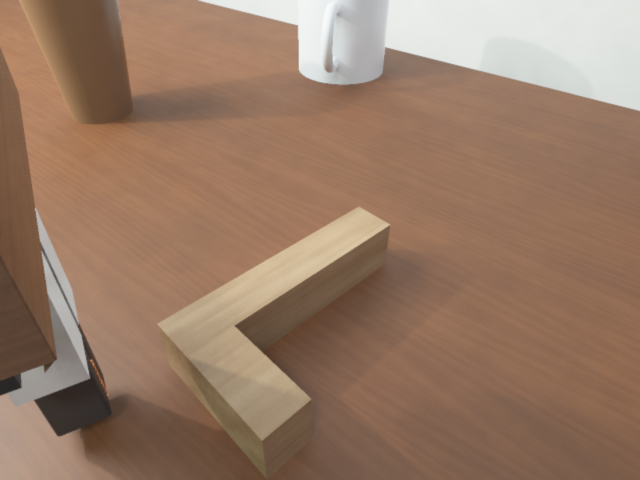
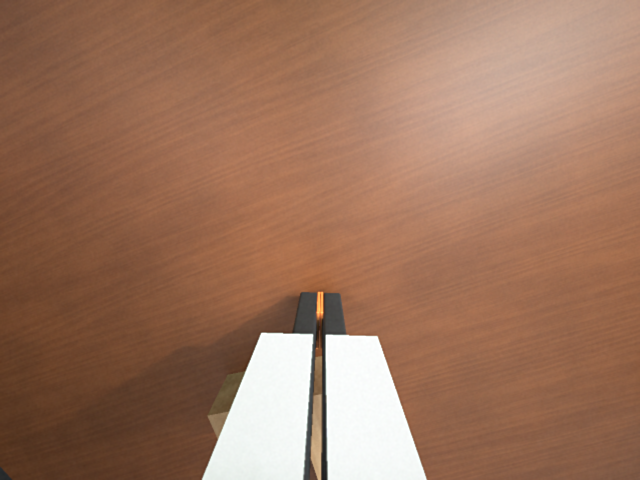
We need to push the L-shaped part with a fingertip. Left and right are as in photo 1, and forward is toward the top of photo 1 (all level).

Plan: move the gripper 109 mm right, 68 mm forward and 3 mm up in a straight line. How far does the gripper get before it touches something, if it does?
About 25 mm
